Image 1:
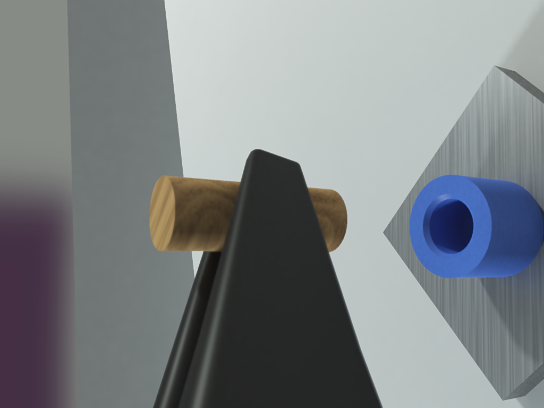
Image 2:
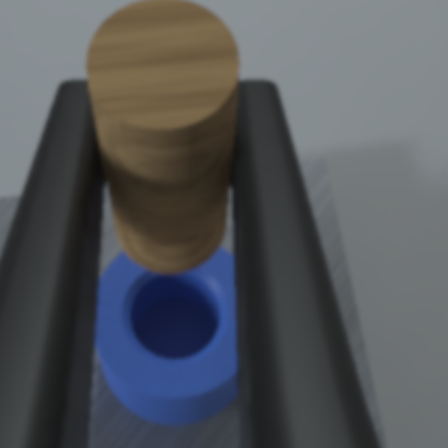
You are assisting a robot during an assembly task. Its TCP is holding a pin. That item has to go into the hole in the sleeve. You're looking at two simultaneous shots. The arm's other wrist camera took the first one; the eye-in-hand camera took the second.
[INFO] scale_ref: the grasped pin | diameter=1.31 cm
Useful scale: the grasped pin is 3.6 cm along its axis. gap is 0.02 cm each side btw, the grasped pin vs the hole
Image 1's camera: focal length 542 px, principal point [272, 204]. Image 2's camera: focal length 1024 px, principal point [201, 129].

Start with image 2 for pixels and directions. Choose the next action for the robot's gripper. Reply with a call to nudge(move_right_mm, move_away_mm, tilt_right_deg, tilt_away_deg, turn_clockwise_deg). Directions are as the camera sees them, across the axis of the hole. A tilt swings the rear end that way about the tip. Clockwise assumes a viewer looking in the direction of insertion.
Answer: nudge(-0.1, 0.1, 0, 0, 0)
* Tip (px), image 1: [327, 220]
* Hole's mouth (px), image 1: [447, 226]
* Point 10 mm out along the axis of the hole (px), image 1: [417, 224]
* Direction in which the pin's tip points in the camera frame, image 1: [0.86, 0.05, 0.51]
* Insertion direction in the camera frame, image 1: [0.86, 0.05, 0.51]
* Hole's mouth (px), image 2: [175, 312]
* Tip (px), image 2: [170, 220]
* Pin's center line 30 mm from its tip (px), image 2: [164, 94]
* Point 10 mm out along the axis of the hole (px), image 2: [174, 291]
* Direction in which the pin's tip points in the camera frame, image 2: [-0.01, 0.46, 0.89]
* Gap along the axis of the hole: 36 mm
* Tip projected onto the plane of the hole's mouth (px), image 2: [175, 313]
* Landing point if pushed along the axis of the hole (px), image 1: [447, 226]
